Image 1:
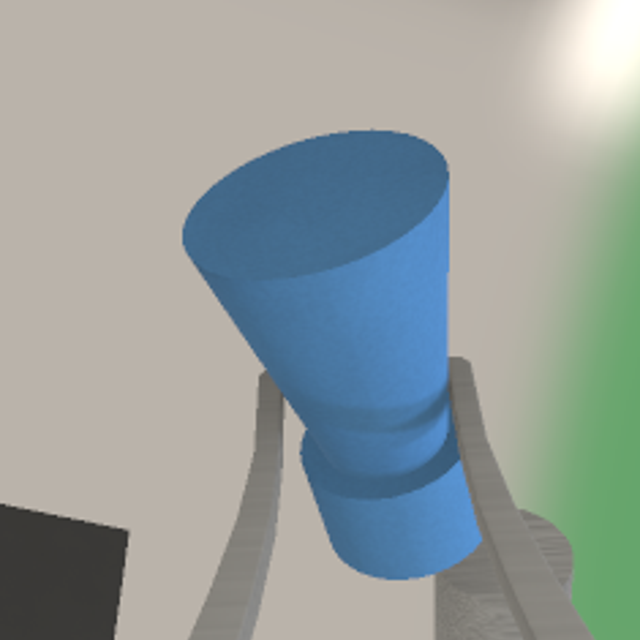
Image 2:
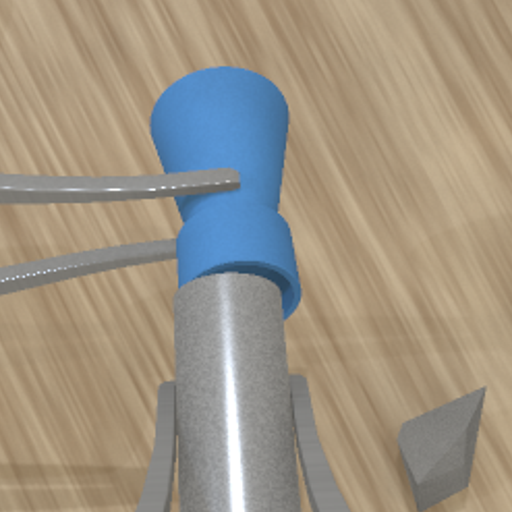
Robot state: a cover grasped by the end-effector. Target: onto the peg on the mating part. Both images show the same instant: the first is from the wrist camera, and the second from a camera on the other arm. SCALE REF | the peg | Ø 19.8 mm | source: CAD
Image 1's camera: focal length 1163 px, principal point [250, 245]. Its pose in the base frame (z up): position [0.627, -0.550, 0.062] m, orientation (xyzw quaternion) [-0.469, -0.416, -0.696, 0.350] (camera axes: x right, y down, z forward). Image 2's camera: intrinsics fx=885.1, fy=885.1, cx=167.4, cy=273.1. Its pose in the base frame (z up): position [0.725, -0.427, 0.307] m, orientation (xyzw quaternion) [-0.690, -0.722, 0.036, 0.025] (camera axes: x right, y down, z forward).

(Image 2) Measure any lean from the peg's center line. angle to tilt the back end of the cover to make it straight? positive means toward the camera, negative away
+12°
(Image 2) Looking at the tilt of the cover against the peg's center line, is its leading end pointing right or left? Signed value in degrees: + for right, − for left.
2
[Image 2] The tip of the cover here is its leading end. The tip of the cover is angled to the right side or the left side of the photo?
It is angled to the right side.
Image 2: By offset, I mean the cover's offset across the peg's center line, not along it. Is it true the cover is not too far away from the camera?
No
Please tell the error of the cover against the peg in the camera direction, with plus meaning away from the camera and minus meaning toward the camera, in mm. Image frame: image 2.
+13 mm
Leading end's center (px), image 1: [410, 514]
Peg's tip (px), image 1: [503, 552]
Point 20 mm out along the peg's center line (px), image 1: [506, 443]
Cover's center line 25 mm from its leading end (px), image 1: [369, 383]
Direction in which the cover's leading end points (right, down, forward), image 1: [0.29, 0.82, 0.49]
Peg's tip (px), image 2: [227, 298]
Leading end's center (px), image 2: [240, 300]
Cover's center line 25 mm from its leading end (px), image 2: [229, 211]
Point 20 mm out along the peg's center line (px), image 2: [221, 206]
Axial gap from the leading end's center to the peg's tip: 6 mm
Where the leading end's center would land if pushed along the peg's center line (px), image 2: [242, 327]
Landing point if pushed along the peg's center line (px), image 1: [410, 545]
